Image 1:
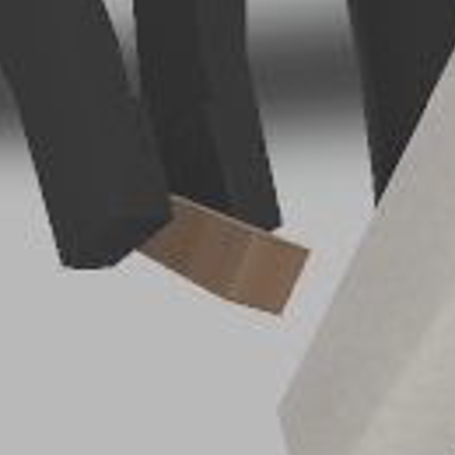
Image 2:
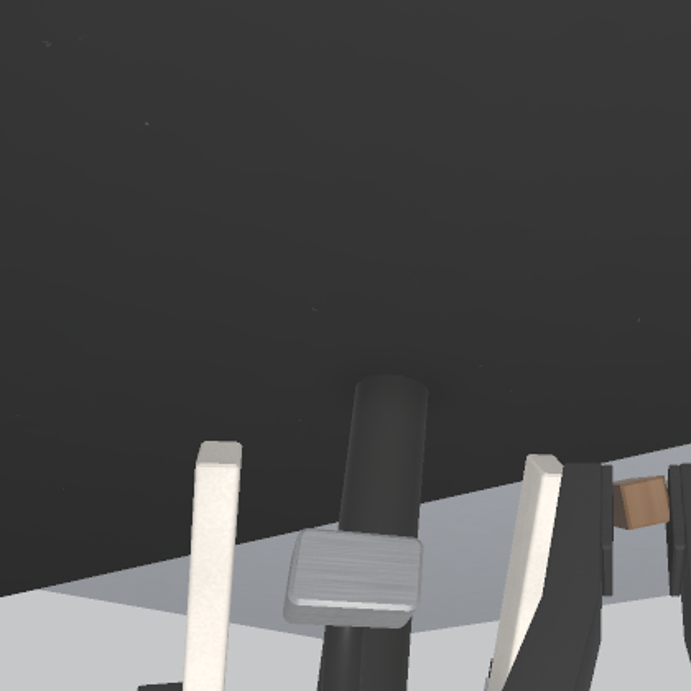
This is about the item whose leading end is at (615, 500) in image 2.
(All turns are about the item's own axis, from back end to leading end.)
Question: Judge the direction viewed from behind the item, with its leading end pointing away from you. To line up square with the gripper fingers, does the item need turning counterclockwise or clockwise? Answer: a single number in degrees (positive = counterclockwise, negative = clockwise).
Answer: -11

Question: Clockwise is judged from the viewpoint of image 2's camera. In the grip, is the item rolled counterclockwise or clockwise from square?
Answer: Counterclockwise

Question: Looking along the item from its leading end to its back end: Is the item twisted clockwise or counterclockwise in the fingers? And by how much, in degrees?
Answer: Clockwise, 11°

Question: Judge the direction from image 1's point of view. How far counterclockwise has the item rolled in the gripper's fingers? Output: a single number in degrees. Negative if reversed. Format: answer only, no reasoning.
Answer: -11
